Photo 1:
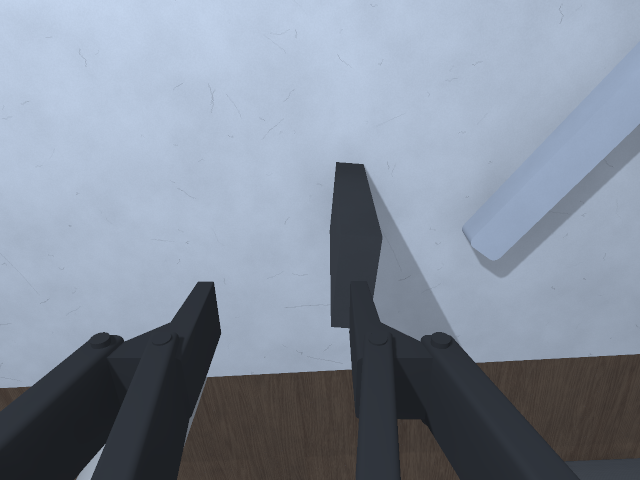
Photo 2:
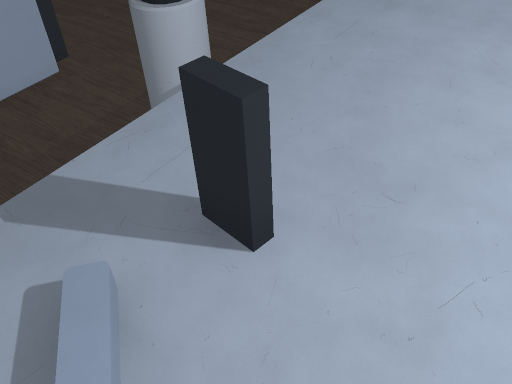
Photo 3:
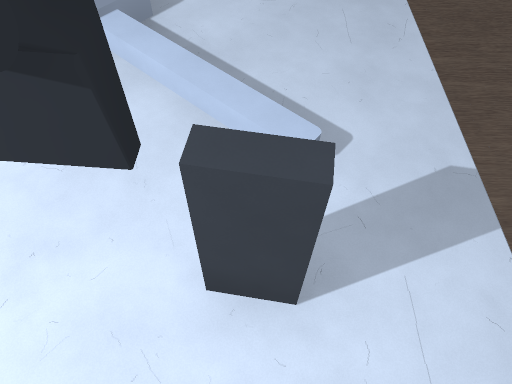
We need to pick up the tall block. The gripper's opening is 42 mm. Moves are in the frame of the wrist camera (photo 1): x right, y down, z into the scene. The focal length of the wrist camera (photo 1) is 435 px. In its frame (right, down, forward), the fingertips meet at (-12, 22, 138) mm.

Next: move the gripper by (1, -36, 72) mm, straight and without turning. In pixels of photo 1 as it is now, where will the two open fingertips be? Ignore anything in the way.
(255, 210) and (341, 210)

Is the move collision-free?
No.
